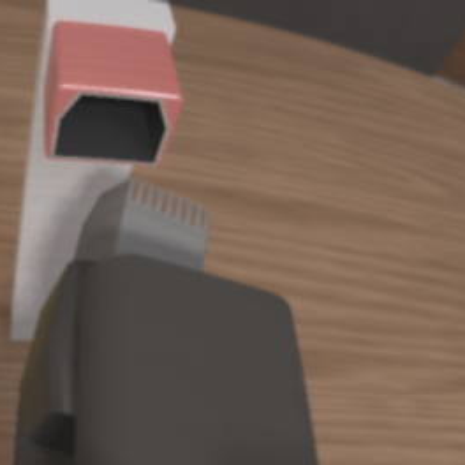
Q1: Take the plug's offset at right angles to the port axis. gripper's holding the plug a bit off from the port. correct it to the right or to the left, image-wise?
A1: to the left

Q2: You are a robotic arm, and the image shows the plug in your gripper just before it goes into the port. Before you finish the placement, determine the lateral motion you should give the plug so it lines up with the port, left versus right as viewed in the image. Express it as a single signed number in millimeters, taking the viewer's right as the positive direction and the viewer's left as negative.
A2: -3.9 mm

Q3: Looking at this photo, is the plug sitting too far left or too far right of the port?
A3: It's sitting too far right.

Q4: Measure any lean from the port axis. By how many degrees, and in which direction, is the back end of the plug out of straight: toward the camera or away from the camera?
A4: 3°, toward the camera

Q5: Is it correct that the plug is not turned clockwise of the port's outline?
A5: No

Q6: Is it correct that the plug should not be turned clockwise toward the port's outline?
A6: Yes

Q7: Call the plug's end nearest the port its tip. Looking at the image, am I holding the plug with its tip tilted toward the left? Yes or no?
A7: No

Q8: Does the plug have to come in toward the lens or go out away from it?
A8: in
